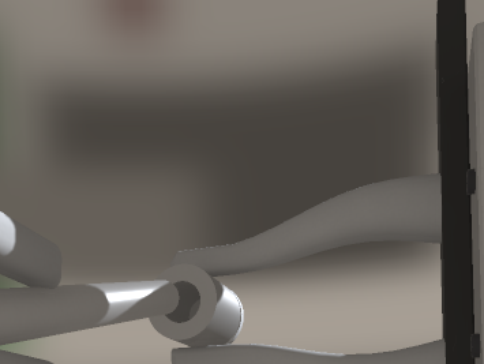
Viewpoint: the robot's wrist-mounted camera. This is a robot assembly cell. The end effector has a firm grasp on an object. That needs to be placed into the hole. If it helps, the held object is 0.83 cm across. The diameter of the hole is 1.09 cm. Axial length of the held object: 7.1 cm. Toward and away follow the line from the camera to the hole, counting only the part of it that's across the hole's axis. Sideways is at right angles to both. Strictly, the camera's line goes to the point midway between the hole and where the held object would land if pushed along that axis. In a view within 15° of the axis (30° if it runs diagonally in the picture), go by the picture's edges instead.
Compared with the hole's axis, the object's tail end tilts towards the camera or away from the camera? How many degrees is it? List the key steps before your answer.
Leading end at [163, 297]
50 mm back along its center line: [48, 311]
If it were straight, that would be at [38, 232]
The difference has a component of 35.7 px towards the camera
At about 4.88 px/mm, that's 35.7 / 4.88 = 7.3 mm
Its tail end leans asin(7.3 / 50) = 8° that way, so its leading end points away from the camera
Answer: 8° towards

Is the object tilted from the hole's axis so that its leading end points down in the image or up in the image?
up

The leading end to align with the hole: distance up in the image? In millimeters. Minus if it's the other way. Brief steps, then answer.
Leading end at [163, 297], hole at [180, 301]
Gap along the axis ≈ 7.9 mm
Pushed straight in, it lands at [176, 304]
Its miss has a component of 4.1 px down in the image
Scale that way ≈ 3.92 px/mm
Offset = 4.1 / 3.92 = 1.0 mm
Answer: +1.0
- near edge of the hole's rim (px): [197, 310]
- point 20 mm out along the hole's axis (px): [146, 283]
